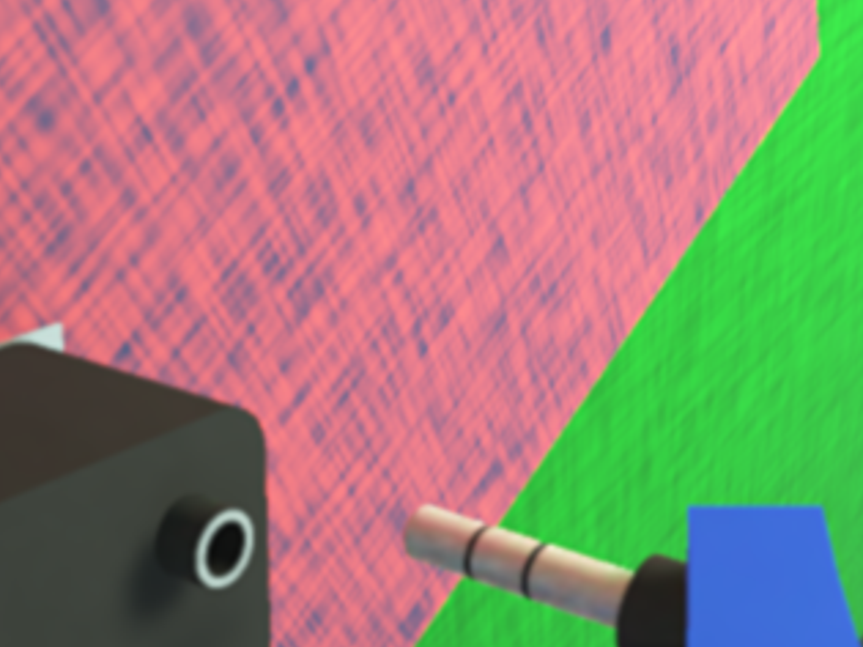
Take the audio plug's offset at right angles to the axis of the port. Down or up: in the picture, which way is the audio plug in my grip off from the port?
up

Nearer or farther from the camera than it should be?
farther

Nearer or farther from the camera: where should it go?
nearer

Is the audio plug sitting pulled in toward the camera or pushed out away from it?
Pushed out away from the camera, 15.4 mm.
